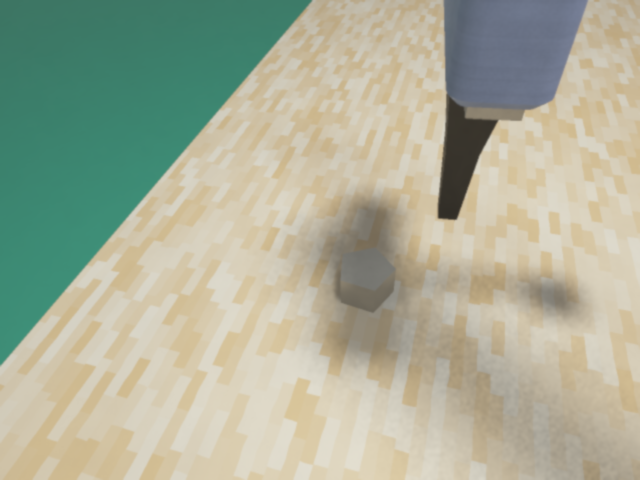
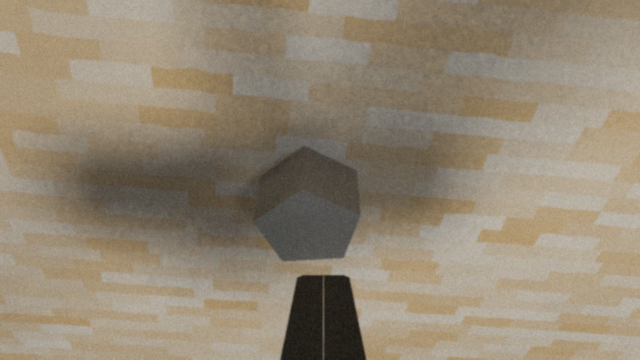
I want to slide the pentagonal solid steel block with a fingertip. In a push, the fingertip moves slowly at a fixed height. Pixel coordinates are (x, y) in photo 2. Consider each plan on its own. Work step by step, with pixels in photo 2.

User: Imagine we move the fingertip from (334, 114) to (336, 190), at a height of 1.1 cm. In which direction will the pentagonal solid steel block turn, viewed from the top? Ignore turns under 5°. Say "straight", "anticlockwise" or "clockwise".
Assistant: Center of mass: (309, 207)
Looking along the push, its line passes 1.2 cm left of the center of mass.
Pushing on the left turns it clockwise.
Answer: clockwise

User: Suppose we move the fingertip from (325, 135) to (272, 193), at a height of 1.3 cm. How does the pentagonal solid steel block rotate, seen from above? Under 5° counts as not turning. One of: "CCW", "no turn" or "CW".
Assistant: Center of mass: (309, 207)
Looking along the push, its line passes 1.7 cm right of the center of mass.
Pushing on the right turns it counterclockwise.
Answer: CCW
